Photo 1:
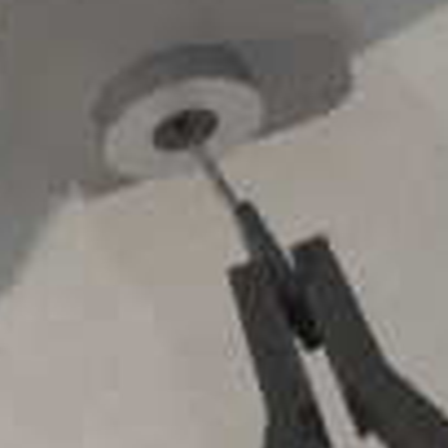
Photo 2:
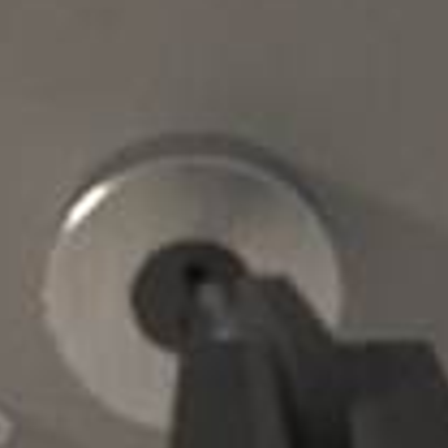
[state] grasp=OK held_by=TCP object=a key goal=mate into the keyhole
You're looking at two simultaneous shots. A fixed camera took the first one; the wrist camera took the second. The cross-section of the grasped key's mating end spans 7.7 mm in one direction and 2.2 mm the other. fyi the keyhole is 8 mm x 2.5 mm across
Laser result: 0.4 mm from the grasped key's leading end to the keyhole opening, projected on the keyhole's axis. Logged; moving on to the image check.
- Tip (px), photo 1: (184, 129)
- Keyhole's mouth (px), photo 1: (185, 130)
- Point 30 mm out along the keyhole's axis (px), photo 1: (230, 251)
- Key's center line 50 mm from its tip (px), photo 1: (294, 303)
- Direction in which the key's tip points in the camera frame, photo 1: [-0.53, -0.62, 0.58]
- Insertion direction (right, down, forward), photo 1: [-0.41, -0.75, 0.53]
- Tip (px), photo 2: (193, 292)
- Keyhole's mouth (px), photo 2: (193, 298)
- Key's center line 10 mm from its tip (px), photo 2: (211, 324)
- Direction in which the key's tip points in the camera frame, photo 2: [-0.15, -0.10, 0.98]
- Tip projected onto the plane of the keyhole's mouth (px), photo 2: (193, 290)
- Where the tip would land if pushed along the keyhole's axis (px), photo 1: (184, 127)
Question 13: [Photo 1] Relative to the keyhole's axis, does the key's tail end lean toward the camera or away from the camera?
Toward
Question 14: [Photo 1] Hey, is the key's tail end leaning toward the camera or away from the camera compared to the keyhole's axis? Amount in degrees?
Toward, 7°
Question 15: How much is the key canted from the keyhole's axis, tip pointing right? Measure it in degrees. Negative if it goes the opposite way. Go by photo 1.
-9
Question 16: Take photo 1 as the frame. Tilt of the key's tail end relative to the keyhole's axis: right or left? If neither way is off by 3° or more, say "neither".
Right
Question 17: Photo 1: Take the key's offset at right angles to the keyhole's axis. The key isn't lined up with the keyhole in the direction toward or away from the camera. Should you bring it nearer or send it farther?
Farther
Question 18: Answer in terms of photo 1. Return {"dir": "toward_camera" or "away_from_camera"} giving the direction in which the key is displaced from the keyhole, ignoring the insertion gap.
{"dir": "toward_camera"}
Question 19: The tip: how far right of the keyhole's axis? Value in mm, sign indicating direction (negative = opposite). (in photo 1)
0.0
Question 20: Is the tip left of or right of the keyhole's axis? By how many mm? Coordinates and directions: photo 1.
0.0 mm
